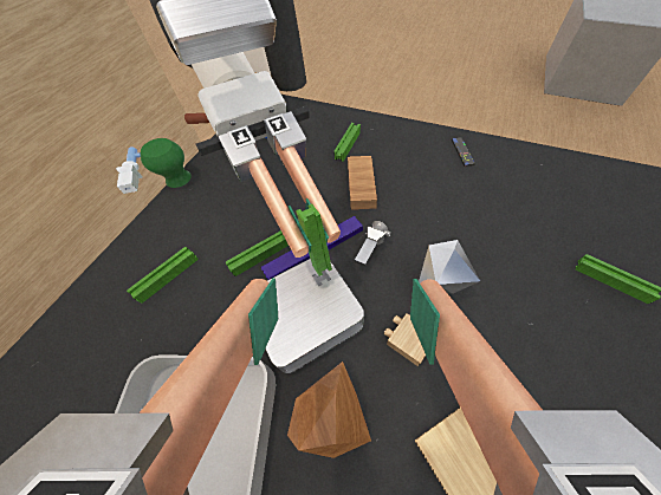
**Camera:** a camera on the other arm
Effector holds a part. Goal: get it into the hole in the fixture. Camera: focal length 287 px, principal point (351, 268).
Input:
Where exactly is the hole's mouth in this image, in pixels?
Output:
(321, 277)
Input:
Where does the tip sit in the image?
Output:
(322, 268)
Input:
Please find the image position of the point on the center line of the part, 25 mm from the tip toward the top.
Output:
(318, 252)
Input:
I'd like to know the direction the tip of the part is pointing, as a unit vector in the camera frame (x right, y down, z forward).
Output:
[0.07, 0.58, 0.81]
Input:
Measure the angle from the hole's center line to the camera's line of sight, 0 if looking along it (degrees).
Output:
29.3
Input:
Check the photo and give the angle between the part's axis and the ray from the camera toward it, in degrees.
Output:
36.8
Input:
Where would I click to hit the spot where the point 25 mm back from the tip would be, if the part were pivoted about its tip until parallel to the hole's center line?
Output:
(319, 254)
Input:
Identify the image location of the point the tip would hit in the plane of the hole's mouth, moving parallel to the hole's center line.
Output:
(324, 276)
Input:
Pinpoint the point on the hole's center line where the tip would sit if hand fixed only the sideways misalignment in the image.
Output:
(319, 270)
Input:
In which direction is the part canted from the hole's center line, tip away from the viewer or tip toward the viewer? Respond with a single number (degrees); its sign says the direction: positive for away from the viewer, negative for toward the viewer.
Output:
-5.9
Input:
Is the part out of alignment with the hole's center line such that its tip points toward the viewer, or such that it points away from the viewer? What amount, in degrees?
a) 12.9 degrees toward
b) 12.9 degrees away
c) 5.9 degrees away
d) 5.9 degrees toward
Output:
d
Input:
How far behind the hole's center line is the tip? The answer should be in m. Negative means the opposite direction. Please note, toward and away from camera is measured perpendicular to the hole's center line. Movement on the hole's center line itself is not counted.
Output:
0.0009
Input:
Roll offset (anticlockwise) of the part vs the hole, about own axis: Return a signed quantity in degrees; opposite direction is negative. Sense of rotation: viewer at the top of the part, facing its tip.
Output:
-1.0
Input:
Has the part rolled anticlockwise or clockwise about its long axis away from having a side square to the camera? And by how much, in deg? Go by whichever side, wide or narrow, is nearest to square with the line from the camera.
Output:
15.4 degrees anticlockwise
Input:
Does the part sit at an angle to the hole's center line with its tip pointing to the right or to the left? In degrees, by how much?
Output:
1.2 degrees right
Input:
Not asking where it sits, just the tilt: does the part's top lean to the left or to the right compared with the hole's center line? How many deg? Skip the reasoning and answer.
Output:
1.2 degrees left
